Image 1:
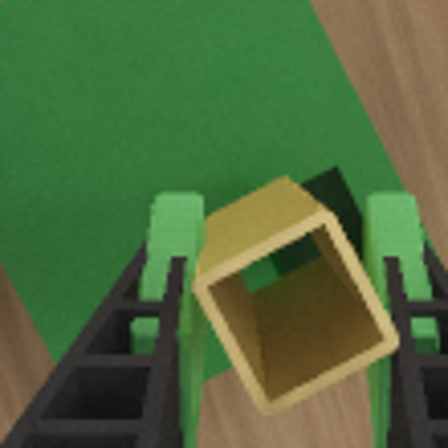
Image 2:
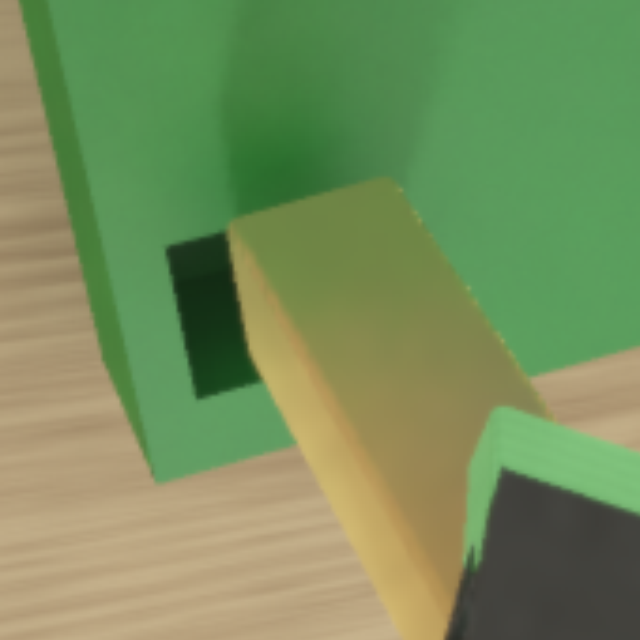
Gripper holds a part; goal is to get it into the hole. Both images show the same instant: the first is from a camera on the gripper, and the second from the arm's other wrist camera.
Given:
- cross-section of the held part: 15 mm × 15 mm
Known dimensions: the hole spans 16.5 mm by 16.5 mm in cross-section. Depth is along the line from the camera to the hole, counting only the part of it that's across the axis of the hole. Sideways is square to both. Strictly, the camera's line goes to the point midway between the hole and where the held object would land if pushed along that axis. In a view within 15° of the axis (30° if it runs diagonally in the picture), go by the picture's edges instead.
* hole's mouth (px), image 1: x=314, y=234
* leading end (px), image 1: x=267, y=238
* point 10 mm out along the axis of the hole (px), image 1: x=316, y=241
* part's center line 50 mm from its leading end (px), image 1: x=281, y=274
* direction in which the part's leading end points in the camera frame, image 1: [-0.05, -0.06, 1.00]
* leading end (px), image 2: x=321, y=269
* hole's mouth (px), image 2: x=269, y=301
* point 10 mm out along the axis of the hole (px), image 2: x=301, y=359
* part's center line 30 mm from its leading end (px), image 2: x=446, y=476
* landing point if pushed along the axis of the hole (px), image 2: x=297, y=228
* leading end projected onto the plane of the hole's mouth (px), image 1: x=267, y=233

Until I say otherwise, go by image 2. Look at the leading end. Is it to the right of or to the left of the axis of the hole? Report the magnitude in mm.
right, 5.4 mm

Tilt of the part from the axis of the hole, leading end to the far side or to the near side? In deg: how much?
near side, 3 deg

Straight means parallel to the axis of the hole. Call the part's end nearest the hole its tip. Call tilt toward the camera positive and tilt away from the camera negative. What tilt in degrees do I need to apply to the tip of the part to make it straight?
-3°

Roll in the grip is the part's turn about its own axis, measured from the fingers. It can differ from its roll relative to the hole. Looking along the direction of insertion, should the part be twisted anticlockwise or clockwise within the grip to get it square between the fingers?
clockwise

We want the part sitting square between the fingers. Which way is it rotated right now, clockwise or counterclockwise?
Right now it's rotated counterclockwise, by 28°.

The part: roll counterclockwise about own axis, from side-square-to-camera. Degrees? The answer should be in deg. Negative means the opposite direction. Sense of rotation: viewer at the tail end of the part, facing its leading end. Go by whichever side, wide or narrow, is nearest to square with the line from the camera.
-18

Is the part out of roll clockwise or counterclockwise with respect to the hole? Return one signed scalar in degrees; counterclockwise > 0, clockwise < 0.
1

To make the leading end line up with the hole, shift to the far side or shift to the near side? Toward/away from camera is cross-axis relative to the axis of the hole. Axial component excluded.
far side

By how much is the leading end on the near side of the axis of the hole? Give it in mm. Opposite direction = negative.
5.3

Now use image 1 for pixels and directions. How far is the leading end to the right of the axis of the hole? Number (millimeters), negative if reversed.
-7.5
